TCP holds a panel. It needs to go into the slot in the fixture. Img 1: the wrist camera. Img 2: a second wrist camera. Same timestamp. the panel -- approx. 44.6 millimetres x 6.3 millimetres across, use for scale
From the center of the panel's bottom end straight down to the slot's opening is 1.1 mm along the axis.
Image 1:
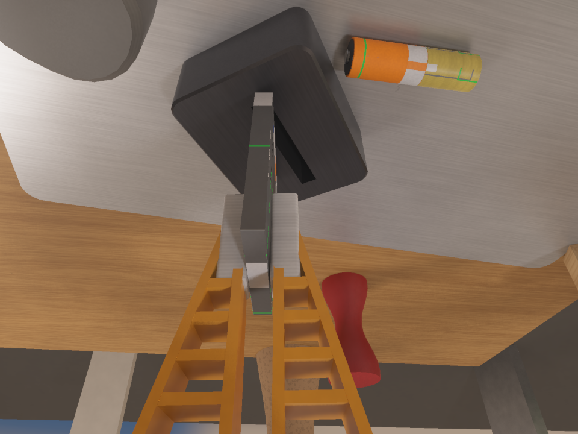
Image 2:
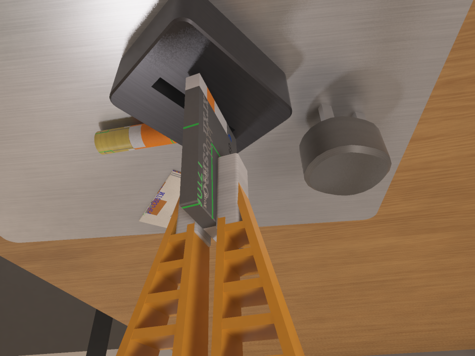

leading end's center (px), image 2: [213, 111]
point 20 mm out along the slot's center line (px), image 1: [286, 182]
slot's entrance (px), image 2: [196, 109]
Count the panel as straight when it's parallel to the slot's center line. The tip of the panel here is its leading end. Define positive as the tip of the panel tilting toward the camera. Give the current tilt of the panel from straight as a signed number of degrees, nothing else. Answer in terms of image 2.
2
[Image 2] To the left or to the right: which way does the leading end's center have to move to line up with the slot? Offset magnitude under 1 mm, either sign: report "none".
left
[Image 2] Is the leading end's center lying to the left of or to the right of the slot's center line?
right
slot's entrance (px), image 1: [286, 146]
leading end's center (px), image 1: [267, 142]
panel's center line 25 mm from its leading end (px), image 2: [214, 152]
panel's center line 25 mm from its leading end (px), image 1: [264, 187]
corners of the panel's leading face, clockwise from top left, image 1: [255, 92], [272, 92], [276, 183], [262, 183]
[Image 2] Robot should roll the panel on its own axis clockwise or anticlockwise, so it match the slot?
anticlockwise
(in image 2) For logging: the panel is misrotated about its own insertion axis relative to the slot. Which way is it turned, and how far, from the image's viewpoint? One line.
clockwise 25 degrees
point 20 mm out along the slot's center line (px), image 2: [193, 140]
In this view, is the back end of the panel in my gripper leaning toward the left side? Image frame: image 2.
No
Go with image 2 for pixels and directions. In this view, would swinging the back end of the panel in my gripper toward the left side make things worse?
No
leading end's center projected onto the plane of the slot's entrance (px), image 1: [267, 140]
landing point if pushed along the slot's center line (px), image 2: [213, 110]
